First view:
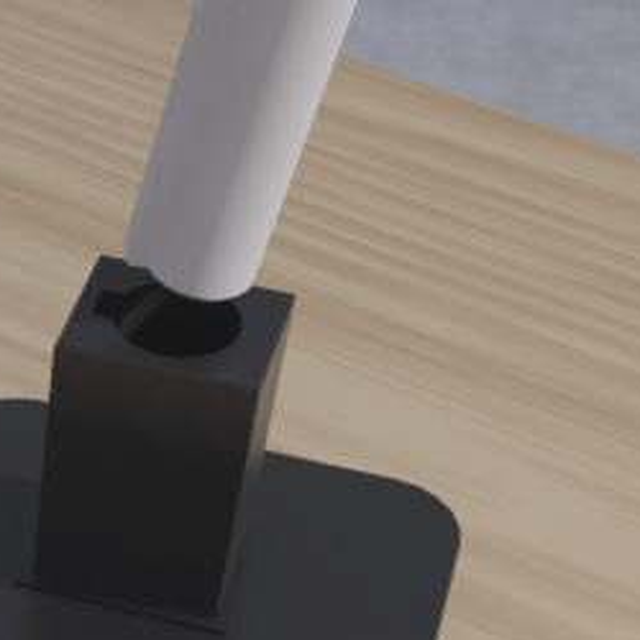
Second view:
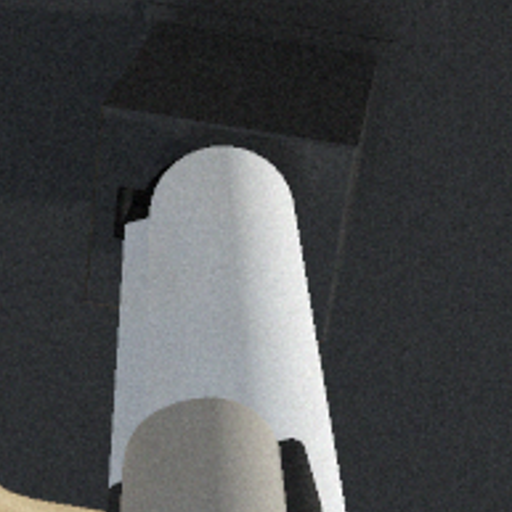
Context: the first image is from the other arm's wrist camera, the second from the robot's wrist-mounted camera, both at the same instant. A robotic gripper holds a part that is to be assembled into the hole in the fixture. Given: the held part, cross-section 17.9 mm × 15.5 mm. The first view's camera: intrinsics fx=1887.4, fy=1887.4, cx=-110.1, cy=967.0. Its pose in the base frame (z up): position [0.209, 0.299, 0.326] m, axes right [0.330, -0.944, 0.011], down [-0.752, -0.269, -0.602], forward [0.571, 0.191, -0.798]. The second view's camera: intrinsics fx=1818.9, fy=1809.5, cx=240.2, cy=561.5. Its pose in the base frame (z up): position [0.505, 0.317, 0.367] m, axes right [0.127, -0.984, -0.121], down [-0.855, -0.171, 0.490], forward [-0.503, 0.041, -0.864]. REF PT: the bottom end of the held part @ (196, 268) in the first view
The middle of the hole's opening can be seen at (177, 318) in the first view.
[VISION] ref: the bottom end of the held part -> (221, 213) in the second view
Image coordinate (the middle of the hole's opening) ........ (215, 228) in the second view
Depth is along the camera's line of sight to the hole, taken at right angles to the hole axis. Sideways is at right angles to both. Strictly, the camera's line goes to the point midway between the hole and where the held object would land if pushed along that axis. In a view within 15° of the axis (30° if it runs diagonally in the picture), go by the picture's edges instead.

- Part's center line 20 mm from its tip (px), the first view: (242, 132)
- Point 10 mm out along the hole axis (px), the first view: (187, 252)
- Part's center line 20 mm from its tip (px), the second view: (226, 283)
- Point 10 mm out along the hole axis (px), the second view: (203, 259)
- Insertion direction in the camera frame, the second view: [0.12, -0.49, 0.86]
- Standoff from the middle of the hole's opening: 5.5 mm
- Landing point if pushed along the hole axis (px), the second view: (228, 197)
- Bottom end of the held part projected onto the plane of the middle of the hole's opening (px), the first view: (190, 304)

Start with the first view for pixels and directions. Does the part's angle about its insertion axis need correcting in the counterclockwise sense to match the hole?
No.

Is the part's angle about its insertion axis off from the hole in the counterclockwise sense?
Yes.

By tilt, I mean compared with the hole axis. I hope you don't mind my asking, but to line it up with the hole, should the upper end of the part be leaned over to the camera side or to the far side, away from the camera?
Far side

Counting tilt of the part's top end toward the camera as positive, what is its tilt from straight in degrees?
2°

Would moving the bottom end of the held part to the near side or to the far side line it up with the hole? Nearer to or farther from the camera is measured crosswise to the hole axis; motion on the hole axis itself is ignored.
Near side

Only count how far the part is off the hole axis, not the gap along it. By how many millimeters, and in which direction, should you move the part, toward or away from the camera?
3.6 mm toward the camera

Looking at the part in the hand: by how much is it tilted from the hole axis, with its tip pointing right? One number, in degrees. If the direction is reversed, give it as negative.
-9

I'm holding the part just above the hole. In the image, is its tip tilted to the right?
No
